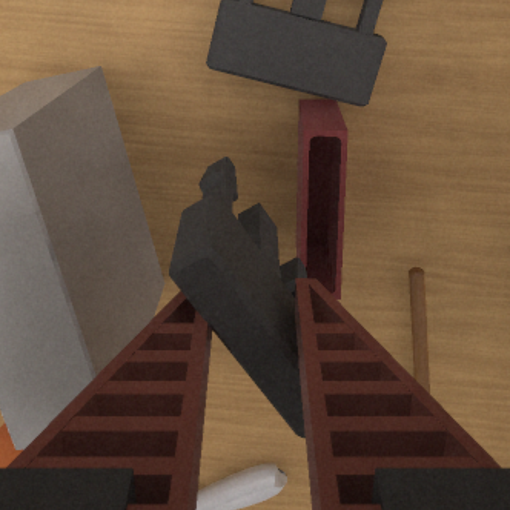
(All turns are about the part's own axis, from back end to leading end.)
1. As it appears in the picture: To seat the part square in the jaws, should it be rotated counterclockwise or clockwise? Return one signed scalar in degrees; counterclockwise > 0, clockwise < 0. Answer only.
-32

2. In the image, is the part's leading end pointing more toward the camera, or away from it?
away

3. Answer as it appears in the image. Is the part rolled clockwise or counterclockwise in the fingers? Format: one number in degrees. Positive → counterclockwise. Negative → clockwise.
+32

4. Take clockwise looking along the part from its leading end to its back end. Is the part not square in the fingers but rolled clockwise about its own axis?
yes

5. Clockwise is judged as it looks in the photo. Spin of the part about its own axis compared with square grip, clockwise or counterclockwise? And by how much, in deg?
32° counterclockwise
